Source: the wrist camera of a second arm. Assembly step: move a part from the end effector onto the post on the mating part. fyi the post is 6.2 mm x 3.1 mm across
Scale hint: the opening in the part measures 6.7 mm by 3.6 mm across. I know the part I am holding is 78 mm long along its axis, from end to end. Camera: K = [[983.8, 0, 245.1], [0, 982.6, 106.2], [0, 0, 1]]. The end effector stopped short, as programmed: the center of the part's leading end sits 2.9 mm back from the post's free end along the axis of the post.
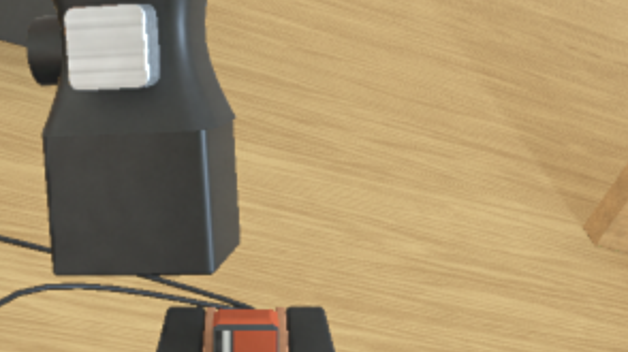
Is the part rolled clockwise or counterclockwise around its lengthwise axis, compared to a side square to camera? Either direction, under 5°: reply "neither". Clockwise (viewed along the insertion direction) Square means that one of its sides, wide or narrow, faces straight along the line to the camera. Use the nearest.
clockwise
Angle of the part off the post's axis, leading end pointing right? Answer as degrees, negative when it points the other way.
2.4
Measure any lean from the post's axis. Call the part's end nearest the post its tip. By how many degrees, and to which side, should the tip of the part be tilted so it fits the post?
2.4° to the left
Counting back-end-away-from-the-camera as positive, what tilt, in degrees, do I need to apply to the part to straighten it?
-19.2 degrees
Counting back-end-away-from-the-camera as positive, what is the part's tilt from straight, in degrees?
19.2 degrees
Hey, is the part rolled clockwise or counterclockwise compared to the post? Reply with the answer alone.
clockwise
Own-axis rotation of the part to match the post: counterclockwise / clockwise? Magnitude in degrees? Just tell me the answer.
10.8° counterclockwise
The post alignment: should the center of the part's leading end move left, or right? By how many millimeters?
9 mm right
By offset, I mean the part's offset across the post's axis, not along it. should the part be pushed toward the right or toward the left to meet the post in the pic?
toward the right
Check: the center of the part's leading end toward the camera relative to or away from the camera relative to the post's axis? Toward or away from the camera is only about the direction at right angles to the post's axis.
away
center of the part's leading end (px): (150, 259)
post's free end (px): (245, 314)
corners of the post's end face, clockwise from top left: (219, 307), (272, 307), (272, 320), (218, 320)
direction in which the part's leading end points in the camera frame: [0.06, 0.99, 0.08]
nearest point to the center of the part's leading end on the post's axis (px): (245, 288)
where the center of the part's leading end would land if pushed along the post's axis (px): (151, 284)
